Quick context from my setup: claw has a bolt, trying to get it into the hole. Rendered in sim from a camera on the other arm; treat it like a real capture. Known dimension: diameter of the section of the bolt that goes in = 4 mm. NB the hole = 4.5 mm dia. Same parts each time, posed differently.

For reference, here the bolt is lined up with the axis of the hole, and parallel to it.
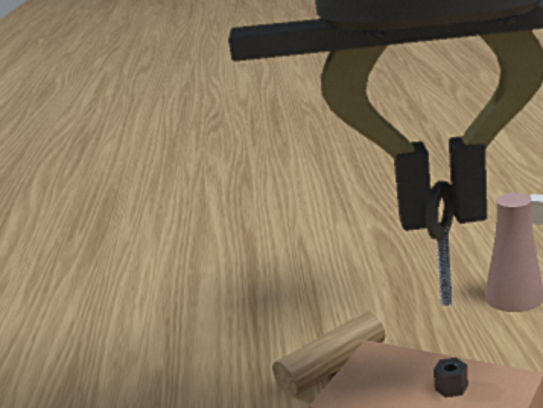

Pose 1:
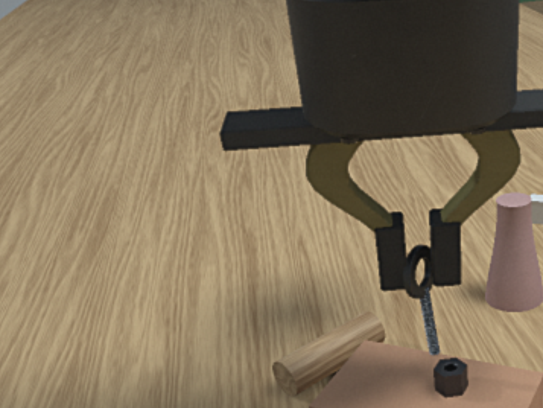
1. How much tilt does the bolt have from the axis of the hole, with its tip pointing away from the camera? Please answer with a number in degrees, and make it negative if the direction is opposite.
0
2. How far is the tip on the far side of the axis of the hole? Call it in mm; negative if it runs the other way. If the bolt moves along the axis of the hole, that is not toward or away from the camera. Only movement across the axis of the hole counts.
8.0
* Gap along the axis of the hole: 0.8 mm

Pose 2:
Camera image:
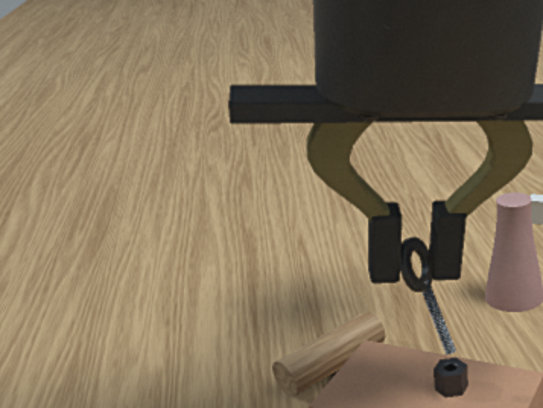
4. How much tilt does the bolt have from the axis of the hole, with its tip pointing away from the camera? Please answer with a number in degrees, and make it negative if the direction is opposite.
-11
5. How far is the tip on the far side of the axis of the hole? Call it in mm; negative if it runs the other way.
-1.4
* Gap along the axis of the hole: 7.0 mm

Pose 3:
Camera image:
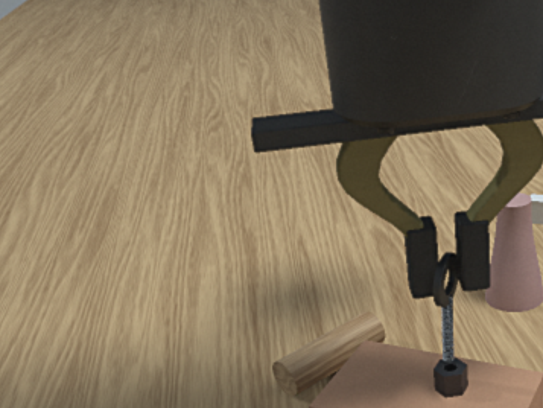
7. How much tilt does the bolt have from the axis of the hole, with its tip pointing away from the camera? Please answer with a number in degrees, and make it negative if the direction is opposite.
4
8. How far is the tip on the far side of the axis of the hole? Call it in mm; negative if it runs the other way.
4.0
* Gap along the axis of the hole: 0.6 mm

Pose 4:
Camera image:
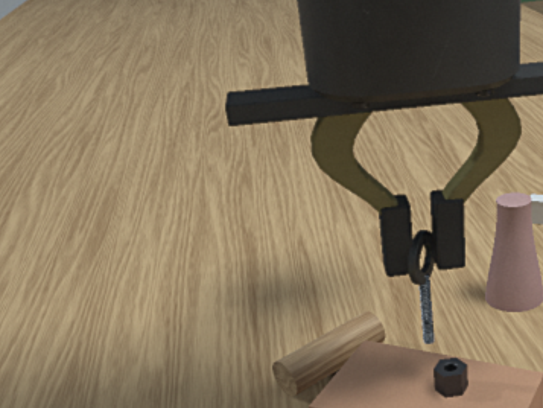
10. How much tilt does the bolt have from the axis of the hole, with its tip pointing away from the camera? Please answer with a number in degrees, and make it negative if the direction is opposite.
0
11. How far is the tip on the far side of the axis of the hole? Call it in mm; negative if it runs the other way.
7.0
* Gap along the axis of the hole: 6.3 mm

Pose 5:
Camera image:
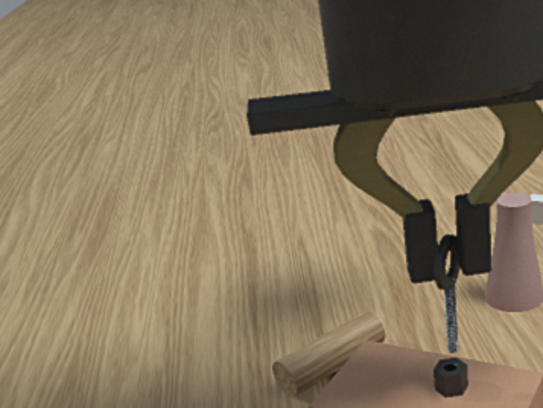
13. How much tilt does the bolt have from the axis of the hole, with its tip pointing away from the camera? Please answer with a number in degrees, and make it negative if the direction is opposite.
-3
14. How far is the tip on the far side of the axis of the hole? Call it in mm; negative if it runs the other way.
0.2
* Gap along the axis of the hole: 6.5 mm

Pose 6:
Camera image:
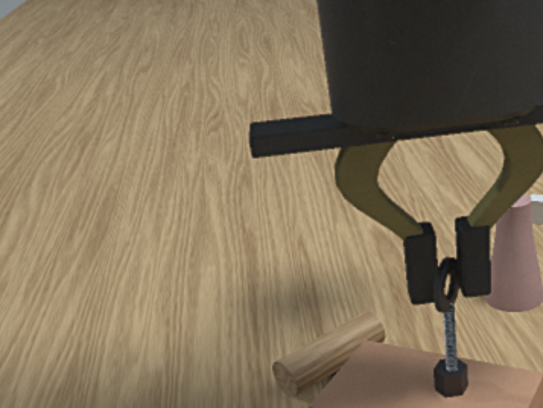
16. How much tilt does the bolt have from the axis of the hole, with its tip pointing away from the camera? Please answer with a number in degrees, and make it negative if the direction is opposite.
0
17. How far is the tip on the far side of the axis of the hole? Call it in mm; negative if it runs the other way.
-1.2
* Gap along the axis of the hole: 0.1 mm

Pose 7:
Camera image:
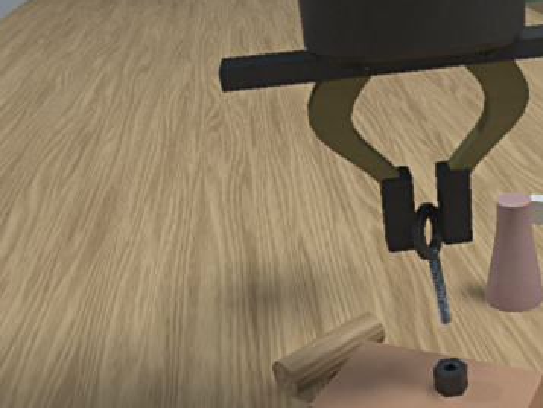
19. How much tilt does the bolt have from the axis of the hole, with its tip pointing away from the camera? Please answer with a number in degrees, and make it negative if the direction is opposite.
-3
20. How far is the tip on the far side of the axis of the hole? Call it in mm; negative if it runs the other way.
1.1
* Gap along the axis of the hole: 17.6 mm
